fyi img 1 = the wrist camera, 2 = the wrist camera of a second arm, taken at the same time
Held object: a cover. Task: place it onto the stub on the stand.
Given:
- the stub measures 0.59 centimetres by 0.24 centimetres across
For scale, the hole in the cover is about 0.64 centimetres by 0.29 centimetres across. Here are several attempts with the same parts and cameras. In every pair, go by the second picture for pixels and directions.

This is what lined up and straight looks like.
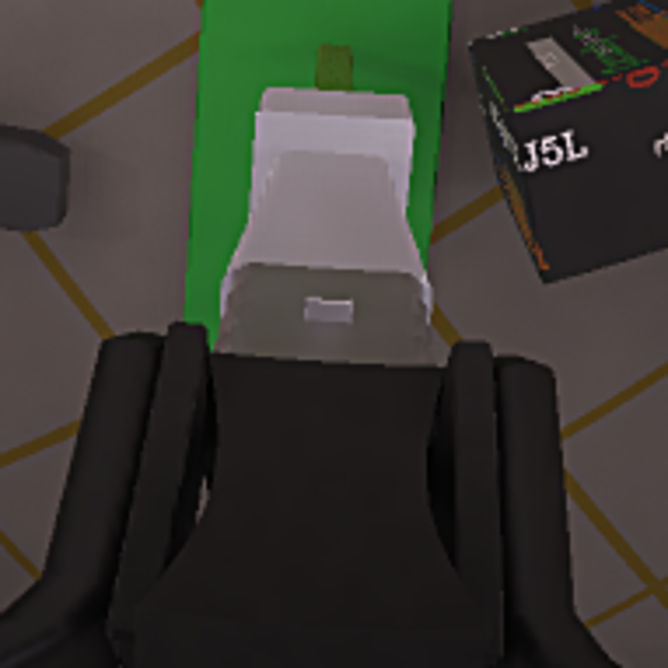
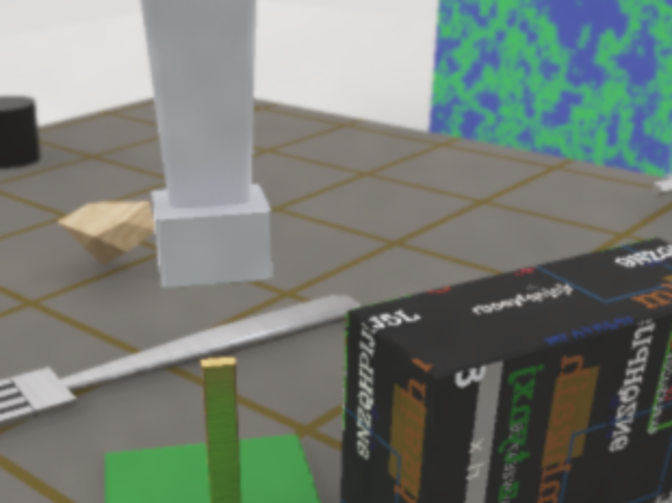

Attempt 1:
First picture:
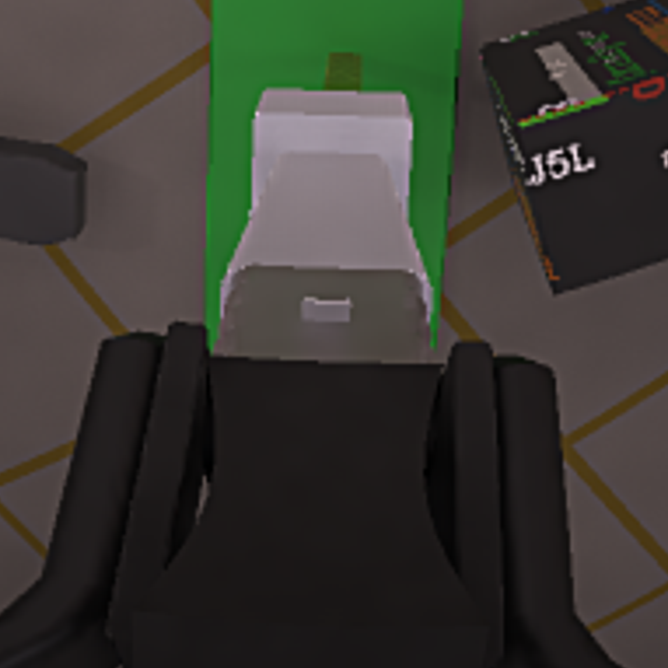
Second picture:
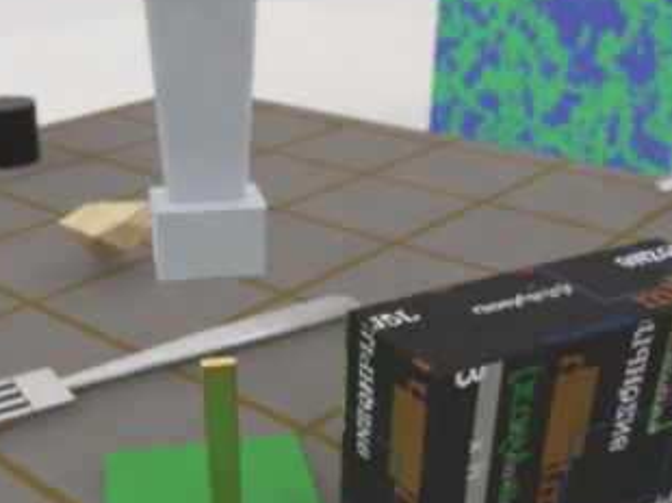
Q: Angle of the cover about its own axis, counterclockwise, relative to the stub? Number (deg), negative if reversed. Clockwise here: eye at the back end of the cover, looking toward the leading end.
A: 0
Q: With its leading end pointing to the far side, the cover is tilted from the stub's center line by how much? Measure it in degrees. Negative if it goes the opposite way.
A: -2
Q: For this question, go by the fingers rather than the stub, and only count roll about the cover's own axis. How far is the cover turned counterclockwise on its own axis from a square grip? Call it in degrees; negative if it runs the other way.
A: 2
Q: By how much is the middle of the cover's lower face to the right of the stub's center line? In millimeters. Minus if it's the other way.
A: -0.7
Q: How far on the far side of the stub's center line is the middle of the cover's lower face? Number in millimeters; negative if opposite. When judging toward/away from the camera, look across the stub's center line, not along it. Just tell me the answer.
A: 2.6
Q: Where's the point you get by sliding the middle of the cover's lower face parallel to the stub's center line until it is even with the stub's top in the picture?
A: [213, 354]

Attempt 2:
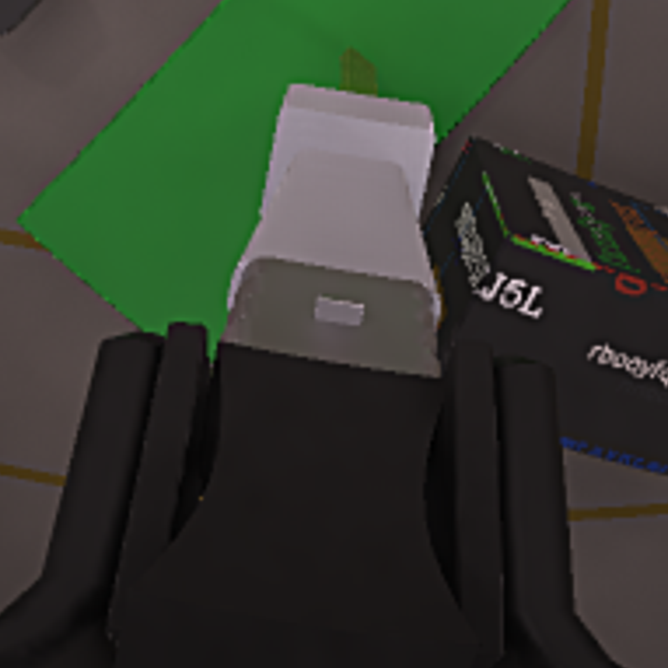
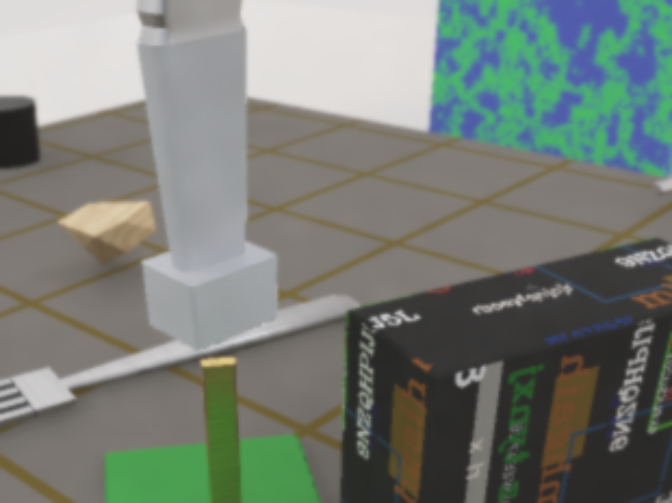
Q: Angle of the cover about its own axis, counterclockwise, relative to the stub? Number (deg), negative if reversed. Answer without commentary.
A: 32
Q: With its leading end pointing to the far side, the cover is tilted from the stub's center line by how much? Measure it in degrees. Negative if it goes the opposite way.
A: 1
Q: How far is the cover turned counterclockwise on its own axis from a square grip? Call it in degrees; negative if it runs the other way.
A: -6
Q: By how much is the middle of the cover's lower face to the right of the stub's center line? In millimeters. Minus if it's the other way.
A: -0.4
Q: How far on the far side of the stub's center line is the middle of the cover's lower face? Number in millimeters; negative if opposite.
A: -1.2
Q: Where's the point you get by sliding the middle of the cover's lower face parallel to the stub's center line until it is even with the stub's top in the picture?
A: [216, 365]
